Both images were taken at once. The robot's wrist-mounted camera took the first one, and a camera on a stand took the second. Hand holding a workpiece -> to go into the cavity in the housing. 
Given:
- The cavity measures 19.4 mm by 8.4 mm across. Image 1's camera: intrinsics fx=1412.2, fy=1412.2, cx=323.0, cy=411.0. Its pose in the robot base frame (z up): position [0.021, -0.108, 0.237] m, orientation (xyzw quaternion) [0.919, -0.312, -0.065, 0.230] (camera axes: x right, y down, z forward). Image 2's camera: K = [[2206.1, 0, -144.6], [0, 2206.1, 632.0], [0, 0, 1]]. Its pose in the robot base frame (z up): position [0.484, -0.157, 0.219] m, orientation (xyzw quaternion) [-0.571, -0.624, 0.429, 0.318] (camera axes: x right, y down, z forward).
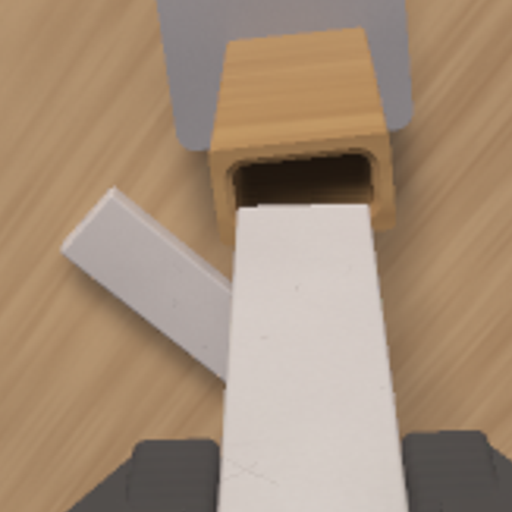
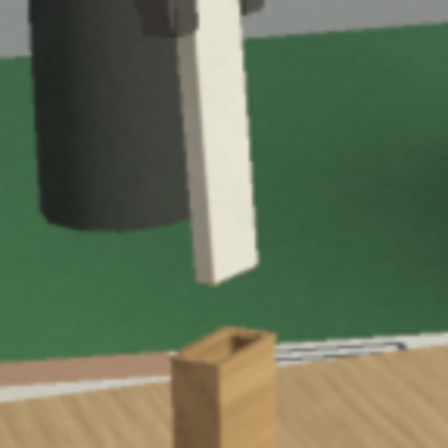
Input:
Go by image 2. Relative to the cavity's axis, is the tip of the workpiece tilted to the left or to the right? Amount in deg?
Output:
3° right
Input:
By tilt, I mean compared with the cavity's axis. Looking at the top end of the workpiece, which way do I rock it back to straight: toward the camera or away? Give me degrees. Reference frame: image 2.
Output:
Toward the camera, 2°
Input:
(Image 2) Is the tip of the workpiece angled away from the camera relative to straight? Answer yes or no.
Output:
no
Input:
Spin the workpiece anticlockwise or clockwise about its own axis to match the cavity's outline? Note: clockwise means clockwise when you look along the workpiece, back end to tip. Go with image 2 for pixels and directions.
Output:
anticlockwise
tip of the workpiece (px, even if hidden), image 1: (303, 223)
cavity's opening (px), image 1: (303, 190)
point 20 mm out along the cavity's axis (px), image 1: (305, 241)
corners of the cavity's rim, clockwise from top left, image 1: (230, 168), (370, 154), (375, 212), (238, 226)
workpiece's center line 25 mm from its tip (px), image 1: (306, 313)
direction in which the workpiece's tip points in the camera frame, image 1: [-0.02, -0.52, 0.85]
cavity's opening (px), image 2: (222, 345)
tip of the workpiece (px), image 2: (226, 274)
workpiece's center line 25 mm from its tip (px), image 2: (218, 167)
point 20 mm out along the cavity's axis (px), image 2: (221, 262)
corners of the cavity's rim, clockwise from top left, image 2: (185, 355), (229, 330), (260, 335), (216, 360)
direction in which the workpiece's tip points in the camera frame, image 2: [0.14, 0.91, 0.39]
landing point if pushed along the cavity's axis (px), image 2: (228, 346)
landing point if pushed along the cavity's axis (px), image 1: (302, 180)
